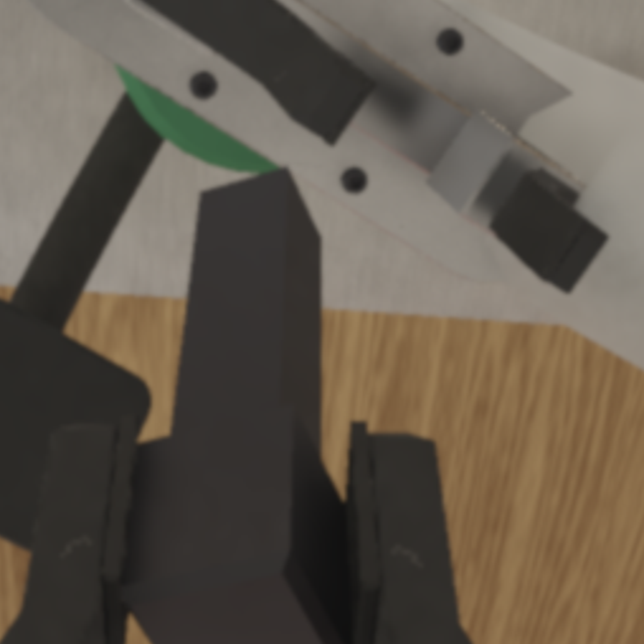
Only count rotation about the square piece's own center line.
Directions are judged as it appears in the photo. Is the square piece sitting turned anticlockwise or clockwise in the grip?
Anticlockwise
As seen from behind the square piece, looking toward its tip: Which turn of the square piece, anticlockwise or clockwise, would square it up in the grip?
Clockwise
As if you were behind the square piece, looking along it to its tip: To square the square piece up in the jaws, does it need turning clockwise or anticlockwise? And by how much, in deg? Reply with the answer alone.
Clockwise, 23 degrees
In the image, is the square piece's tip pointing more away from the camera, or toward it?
Away
